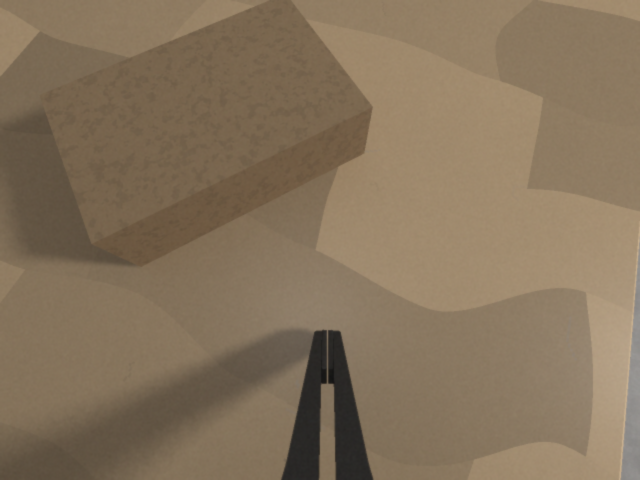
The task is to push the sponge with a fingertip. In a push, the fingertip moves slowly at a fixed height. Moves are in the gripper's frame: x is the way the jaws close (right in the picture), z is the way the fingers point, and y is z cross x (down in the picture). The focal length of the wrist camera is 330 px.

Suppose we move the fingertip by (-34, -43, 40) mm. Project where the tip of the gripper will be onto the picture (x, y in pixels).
(236, 171)

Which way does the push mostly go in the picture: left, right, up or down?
up

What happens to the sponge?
It slides along with almost no turn.

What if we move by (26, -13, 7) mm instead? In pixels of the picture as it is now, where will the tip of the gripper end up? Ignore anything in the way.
(411, 289)
